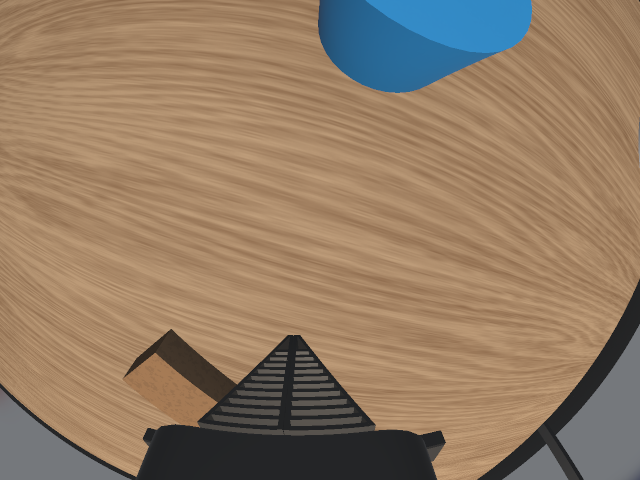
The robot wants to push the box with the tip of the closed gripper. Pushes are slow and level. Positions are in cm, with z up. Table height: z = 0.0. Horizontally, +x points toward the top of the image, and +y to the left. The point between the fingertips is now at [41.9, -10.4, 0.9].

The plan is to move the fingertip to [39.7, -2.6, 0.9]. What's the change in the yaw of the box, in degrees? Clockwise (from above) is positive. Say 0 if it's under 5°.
-39

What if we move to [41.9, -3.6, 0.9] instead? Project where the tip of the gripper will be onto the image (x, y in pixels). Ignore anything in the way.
[168, 339]

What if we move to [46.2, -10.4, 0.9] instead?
[290, 266]

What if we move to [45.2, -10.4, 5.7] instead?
[281, 373]

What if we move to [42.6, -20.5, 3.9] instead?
[512, 354]
